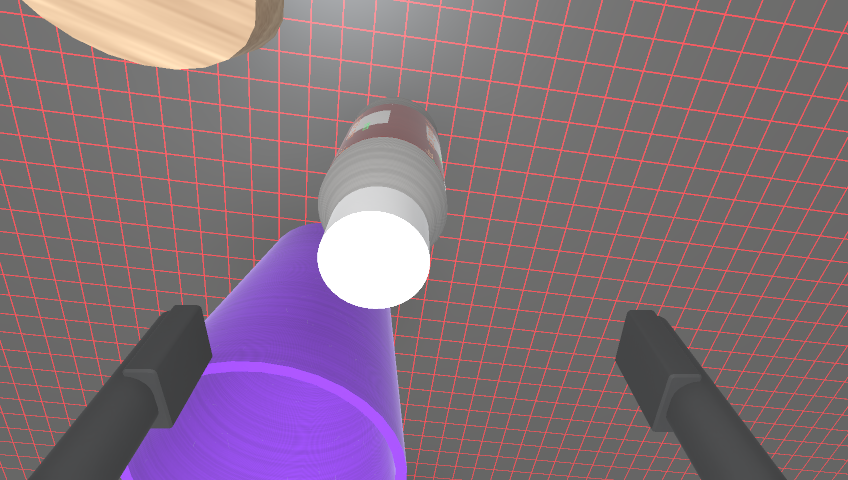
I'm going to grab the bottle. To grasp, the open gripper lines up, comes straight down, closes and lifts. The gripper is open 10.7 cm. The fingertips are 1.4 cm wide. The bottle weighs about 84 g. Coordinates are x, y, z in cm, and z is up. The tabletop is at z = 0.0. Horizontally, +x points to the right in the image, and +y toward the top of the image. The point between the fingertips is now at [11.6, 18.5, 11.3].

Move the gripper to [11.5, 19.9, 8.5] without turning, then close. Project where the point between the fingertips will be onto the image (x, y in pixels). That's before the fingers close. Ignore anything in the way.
[413, 235]

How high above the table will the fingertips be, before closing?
8.5 cm

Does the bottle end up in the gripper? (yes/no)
yes
